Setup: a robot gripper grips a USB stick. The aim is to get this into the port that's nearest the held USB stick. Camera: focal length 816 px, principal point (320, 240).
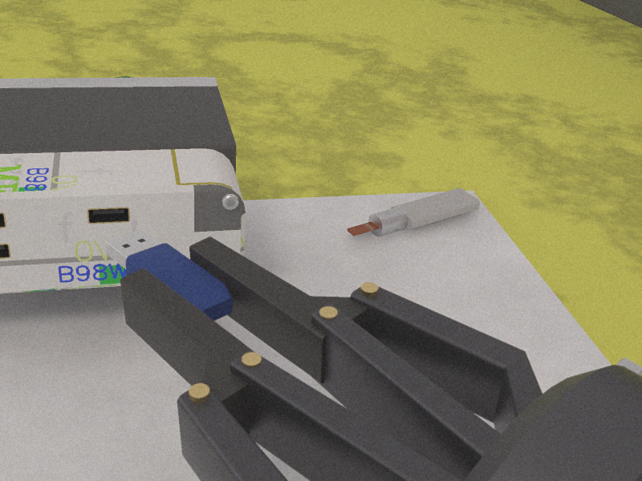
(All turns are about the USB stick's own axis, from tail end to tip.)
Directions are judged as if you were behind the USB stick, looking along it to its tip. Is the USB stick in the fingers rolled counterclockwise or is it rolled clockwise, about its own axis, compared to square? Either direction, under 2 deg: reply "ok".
clockwise
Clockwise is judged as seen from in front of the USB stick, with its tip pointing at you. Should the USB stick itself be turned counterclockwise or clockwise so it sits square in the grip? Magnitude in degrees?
clockwise, 6 deg
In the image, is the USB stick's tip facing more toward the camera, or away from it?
away
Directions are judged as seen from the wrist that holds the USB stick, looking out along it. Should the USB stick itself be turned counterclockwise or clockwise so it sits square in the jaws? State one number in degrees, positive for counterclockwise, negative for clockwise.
6
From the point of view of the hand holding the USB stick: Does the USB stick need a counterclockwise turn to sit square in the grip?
yes
